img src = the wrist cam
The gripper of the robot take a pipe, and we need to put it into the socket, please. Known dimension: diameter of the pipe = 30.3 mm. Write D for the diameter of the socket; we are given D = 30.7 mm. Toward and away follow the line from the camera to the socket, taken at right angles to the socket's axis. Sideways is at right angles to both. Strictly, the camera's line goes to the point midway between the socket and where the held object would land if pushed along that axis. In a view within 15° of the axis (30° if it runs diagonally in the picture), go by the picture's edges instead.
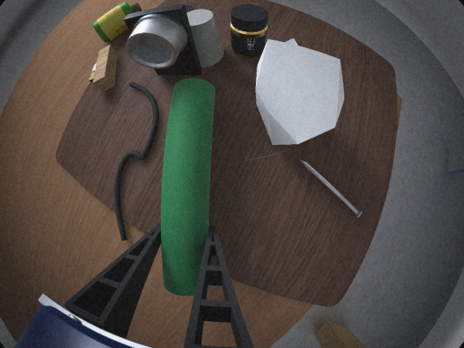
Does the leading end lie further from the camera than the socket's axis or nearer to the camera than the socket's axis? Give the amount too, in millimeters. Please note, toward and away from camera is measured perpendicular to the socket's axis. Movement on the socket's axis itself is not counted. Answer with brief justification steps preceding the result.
Leading end at (194, 90), socket at (150, 52)
Gap along the axis ≈ 13.9 mm
Pushed straight in, it lands at (199, 75)
Its miss has a component of 7.0 px further from the camera
Scale that way ≈ 0.81 px/mm
Offset = 7.0 / 0.81 = 8.6 mm
Answer: further, 8.6 mm

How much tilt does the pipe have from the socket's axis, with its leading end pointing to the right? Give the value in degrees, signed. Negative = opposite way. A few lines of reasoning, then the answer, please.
Leading end at (194, 90)
50 mm back along its center line: (187, 157)
If it were straight, that would be at (177, 156)
The difference has a component of 8.7 px to the right
At about 1.51 px/mm, that's 8.7 / 1.51 = 5.8 mm
Its rear end leans asin(5.8 / 50) = 7° that way, so its leading end points to the left
Answer: -7

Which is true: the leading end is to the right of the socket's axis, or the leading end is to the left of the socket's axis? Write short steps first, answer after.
Leading end at (194, 90), socket at (150, 52)
Gap along the axis ≈ 13.9 mm
Pushed straight in, it lands at (199, 75)
Its miss has a component of 54.3 px to the right
Scale that way ≈ 1.36 px/mm
Offset = 54.3 / 1.36 = 39.9 mm
Answer: right

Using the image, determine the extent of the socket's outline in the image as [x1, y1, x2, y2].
[130, 37, 171, 65]

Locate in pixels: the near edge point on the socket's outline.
(153, 38)

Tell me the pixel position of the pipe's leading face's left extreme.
(174, 85)

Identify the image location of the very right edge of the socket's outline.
(170, 58)

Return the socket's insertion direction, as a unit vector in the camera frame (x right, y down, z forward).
[0.16, -0.98, 0.11]

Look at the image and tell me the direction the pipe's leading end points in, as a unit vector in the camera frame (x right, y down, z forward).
[0.03, -0.99, 0.11]

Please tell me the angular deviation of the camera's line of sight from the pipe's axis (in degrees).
58 degrees
